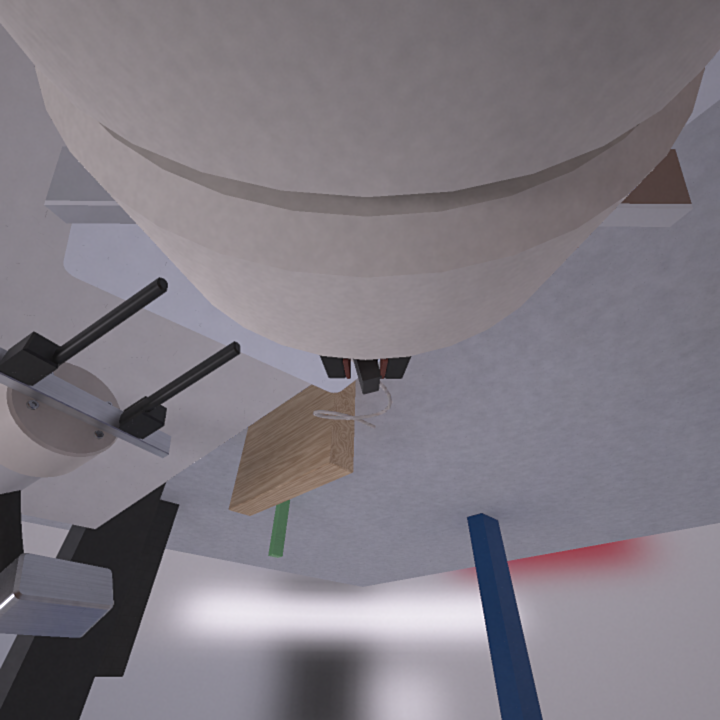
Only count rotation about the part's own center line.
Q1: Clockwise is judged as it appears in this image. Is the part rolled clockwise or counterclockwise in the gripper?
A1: counterclockwise
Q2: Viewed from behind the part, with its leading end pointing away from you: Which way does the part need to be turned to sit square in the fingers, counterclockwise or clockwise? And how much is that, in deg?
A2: clockwise, 15 deg
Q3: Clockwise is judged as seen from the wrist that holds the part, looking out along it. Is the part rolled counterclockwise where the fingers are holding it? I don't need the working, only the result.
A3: yes
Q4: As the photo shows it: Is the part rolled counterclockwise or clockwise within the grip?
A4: counterclockwise
